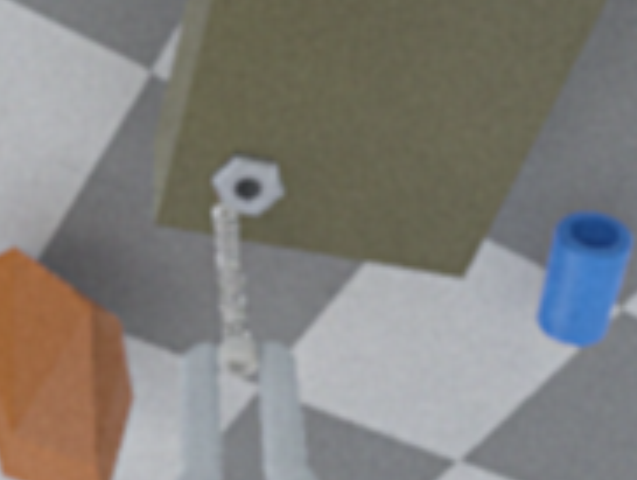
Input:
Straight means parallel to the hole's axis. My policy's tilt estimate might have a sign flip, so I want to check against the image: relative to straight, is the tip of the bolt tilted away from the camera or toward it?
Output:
The tip is tilted toward the camera.

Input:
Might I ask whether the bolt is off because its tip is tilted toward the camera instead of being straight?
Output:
Yes

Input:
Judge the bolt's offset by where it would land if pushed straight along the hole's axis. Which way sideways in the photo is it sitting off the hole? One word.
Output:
left

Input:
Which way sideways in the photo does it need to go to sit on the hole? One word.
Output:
right

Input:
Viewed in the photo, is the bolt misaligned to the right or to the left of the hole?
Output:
Left
